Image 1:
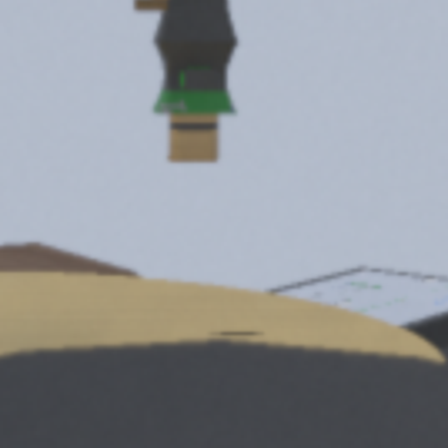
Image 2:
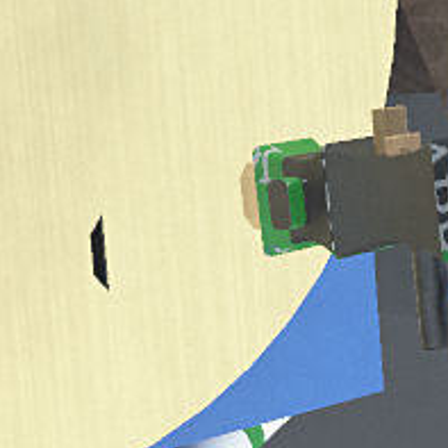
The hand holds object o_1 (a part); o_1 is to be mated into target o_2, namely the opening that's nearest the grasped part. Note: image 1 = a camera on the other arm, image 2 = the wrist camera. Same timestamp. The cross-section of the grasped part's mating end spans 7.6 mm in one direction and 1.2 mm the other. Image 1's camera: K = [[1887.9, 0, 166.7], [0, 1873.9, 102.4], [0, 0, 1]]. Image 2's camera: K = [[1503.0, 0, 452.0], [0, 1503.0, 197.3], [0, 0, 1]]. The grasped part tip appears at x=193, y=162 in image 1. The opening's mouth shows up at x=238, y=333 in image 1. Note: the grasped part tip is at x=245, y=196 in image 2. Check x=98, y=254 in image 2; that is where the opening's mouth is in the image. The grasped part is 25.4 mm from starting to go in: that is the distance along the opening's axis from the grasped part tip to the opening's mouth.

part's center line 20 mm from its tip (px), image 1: x=195, y=28
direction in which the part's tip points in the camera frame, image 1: [-0.01, 1.00, 0.07]
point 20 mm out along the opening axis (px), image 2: x=200, y=258
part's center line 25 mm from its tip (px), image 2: x=406, y=196
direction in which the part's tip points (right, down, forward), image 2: [-0.74, 0.00, 0.67]
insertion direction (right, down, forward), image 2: [-0.73, 0.00, 0.68]
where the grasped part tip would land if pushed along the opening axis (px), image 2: x=113, y=196
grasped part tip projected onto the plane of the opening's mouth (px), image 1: x=191, y=329

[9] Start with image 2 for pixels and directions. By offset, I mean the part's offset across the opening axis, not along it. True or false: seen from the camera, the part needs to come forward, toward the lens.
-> True

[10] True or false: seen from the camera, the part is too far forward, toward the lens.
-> False

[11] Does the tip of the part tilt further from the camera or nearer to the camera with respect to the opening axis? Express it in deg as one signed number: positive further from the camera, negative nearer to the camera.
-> -1
